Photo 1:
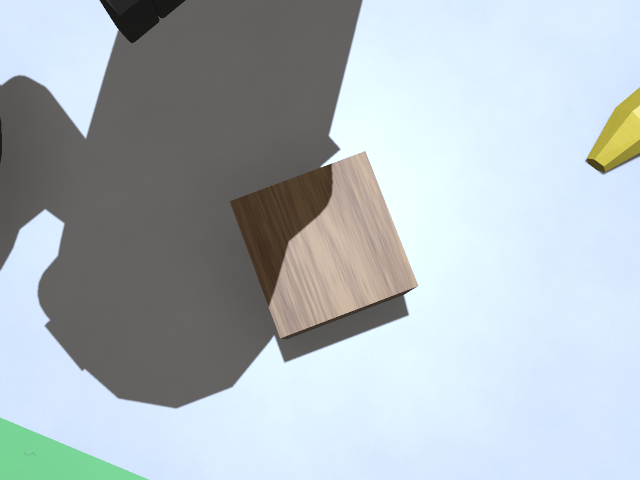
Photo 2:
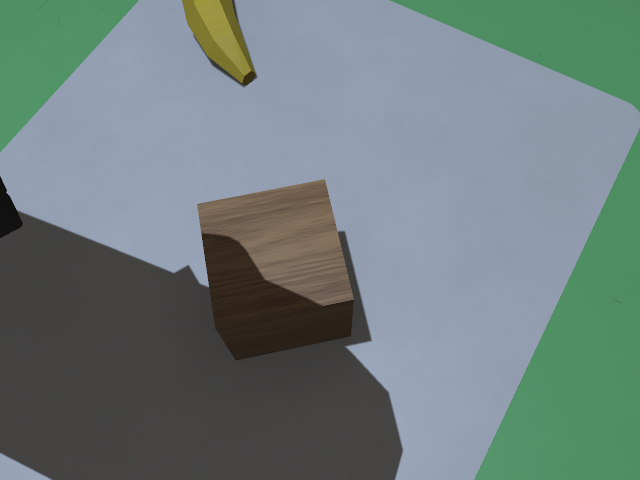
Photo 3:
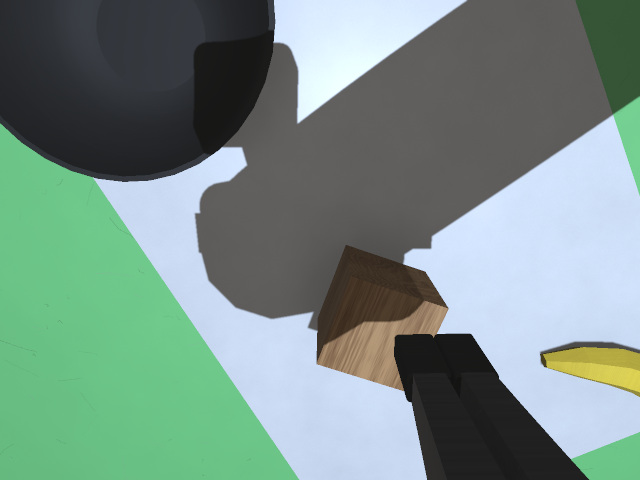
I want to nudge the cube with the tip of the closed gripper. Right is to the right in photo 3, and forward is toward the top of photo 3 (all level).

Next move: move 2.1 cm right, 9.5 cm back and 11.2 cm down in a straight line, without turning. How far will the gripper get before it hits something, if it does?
All the way
